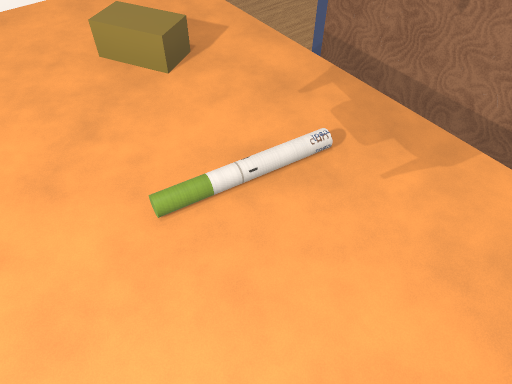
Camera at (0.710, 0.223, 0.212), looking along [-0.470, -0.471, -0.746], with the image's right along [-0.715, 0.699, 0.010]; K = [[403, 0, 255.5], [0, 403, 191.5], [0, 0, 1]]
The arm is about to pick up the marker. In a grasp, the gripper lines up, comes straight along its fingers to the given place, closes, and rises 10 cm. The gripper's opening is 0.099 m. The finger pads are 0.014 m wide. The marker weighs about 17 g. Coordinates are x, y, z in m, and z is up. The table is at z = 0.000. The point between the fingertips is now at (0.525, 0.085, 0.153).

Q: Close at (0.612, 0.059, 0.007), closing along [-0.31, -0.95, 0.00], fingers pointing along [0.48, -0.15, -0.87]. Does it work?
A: Yes.
